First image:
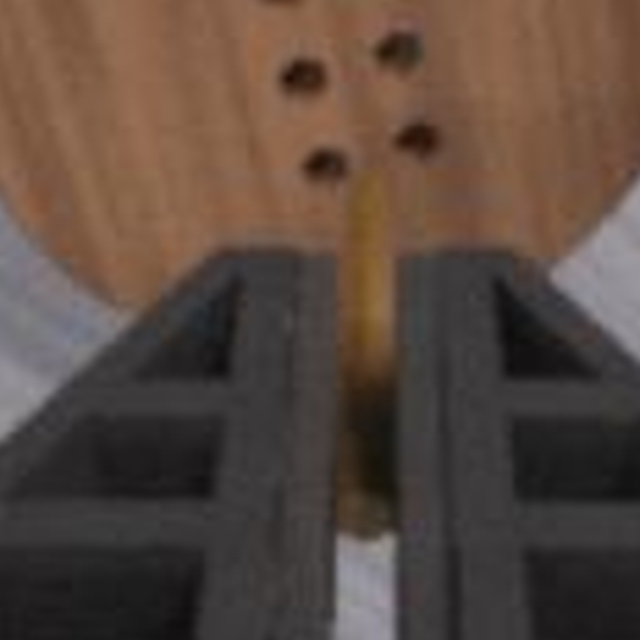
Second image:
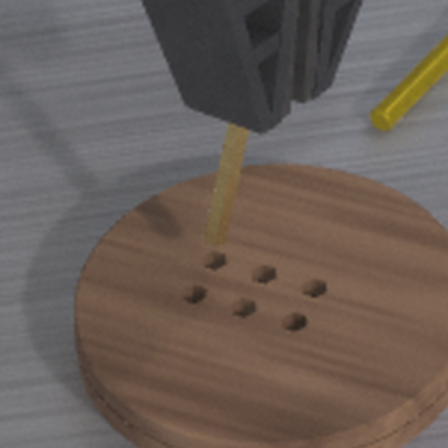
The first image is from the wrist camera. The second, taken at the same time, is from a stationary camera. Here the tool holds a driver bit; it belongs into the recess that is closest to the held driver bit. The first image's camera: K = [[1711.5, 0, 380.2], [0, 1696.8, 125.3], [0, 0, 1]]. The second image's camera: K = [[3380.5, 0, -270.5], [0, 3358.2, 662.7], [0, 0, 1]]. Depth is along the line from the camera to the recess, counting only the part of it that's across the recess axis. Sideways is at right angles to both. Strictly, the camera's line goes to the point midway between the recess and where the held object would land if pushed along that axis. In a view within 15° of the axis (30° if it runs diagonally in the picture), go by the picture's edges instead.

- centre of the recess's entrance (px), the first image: (326, 170)
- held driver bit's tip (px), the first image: (368, 188)
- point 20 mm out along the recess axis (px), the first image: (392, 318)
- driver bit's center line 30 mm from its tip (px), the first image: (366, 425)
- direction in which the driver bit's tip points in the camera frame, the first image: [0.00, -0.38, 0.93]
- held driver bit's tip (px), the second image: (215, 240)
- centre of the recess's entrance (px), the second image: (214, 260)
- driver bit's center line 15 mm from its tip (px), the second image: (233, 149)
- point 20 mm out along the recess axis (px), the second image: (209, 153)
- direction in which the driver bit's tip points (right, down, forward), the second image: [-0.06, 0.71, 0.70]
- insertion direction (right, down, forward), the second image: [0.14, 0.62, 0.77]
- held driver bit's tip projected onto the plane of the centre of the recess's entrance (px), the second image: (216, 272)
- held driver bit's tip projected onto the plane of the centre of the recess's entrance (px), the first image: (348, 148)
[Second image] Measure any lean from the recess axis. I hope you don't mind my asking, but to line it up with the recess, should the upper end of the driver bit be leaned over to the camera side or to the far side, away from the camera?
Camera side
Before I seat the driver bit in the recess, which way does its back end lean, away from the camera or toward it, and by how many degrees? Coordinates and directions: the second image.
Away from the camera, by 8 degrees.
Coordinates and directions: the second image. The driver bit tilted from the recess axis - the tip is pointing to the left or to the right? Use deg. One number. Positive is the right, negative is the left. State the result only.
-11
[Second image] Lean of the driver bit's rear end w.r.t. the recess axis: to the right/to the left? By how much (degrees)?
right, 11°
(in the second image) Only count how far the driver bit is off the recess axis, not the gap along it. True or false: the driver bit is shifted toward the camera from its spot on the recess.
True
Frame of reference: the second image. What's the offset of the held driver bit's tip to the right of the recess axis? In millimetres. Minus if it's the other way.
0.2
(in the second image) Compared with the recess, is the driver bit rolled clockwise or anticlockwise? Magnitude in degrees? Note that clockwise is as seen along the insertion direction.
Unclear from this view: somewhere between 32° clockwise and 4° clockwise. I'd look again from closer, or from another side.
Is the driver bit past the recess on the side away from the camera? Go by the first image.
No
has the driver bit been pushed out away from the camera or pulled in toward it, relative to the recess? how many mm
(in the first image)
pulled in toward the camera, 0.8 mm
